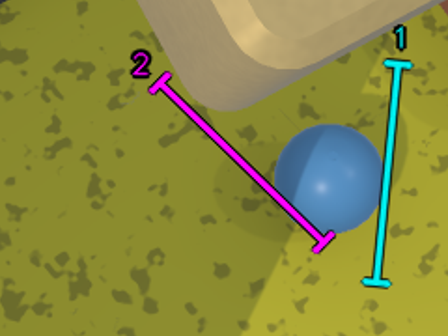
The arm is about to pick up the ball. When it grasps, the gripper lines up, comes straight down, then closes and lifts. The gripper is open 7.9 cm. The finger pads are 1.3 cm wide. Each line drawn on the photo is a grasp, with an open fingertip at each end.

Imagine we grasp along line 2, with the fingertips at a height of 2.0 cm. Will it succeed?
No.
